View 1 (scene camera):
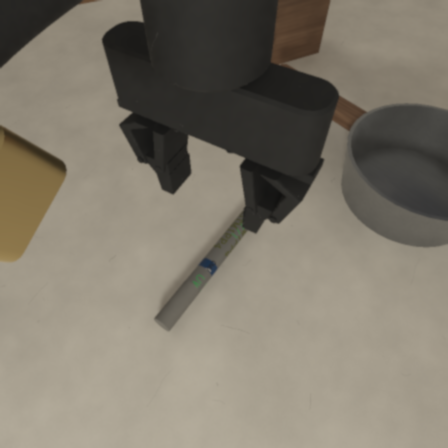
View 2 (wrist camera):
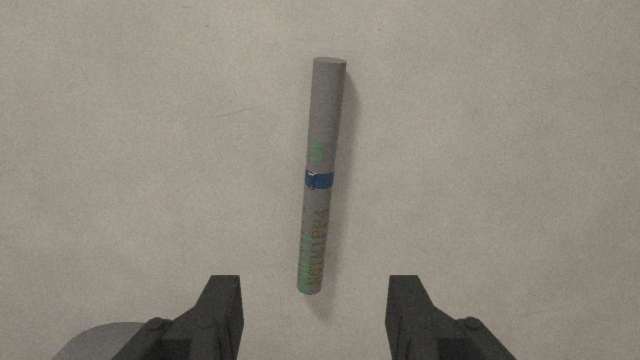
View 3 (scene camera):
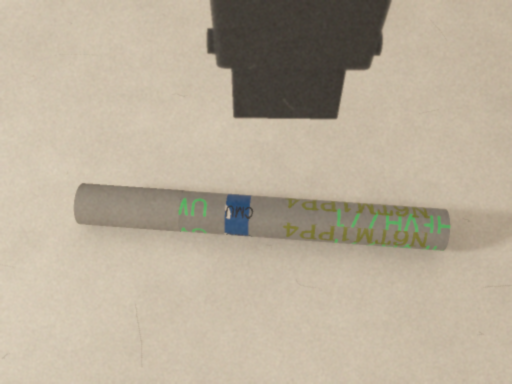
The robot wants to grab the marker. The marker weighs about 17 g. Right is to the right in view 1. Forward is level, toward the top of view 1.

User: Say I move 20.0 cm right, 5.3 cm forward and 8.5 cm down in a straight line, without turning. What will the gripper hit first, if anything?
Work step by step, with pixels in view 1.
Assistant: Path of the gripper's tip: (215, 199) to (421, 211)
Height above the table: 9.2 cm to 0.7 cm
After 12.7 cm, a finger hits the pan at (395, 204).
Answer: The pan
